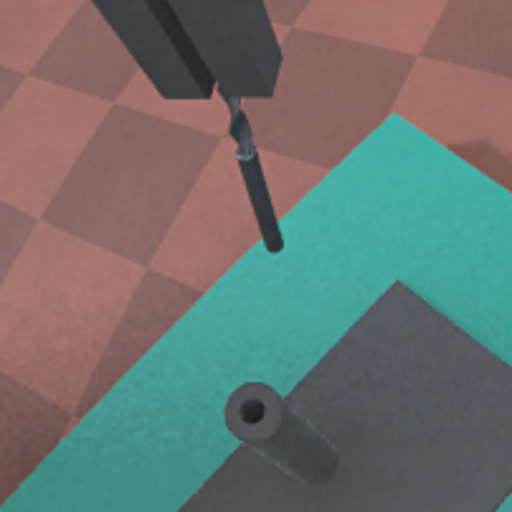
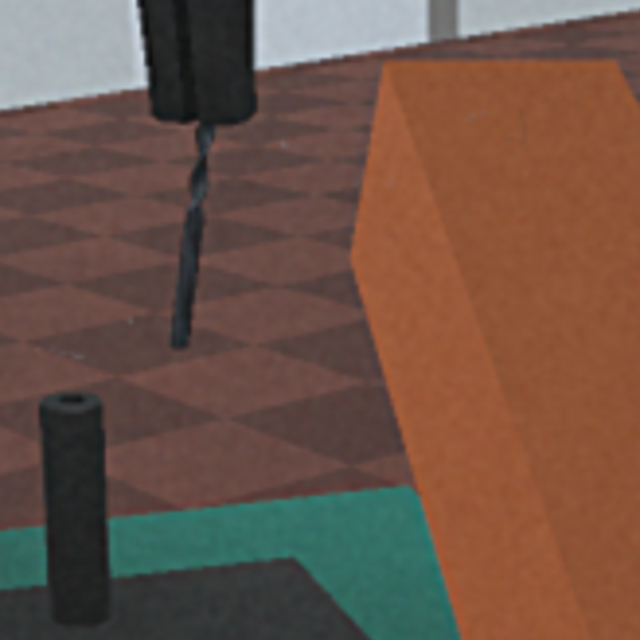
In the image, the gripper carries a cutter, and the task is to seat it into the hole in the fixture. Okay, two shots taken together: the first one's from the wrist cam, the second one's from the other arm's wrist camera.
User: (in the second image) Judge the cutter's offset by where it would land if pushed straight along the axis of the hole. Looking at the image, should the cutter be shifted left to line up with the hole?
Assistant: Yes
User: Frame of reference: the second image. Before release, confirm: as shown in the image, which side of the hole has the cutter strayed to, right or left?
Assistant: Right
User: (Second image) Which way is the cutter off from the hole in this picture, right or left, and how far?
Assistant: Right, 18.0 mm
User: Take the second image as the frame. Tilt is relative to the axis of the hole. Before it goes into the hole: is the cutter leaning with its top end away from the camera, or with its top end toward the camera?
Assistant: away
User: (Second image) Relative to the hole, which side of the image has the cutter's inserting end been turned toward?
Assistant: Left
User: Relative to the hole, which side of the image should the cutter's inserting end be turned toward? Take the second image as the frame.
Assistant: Right
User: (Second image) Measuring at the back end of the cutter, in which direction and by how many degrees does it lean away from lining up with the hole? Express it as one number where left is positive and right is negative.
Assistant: -9°
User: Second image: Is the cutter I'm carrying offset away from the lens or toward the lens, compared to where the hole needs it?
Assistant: It's offset away from the lens.
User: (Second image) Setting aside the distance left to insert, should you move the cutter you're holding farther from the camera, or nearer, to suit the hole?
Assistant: Nearer
